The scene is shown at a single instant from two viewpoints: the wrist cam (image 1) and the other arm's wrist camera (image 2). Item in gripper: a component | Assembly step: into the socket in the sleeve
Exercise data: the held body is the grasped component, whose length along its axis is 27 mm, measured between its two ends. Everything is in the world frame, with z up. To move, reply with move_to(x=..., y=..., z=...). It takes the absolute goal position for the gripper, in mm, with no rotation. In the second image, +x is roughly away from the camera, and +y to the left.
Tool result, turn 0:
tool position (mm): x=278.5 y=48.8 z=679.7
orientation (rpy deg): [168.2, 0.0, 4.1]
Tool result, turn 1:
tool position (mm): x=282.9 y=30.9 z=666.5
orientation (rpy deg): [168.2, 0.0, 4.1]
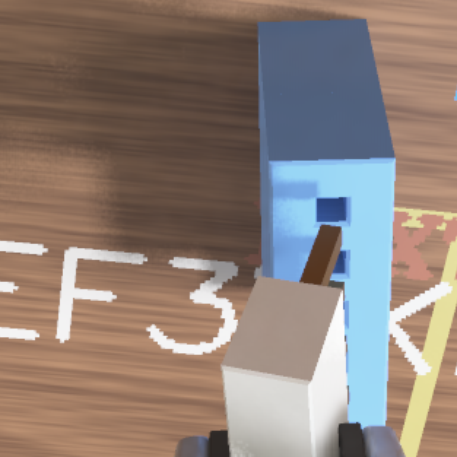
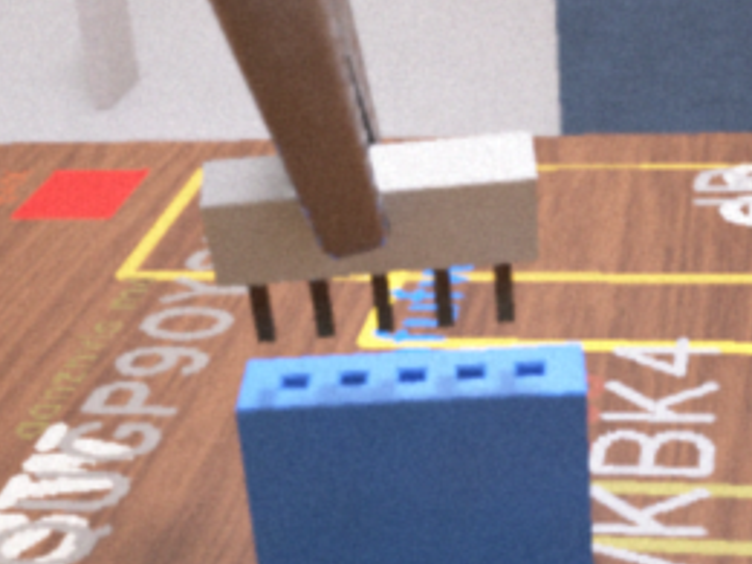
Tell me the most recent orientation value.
[168.2, 0.0, 4.1]
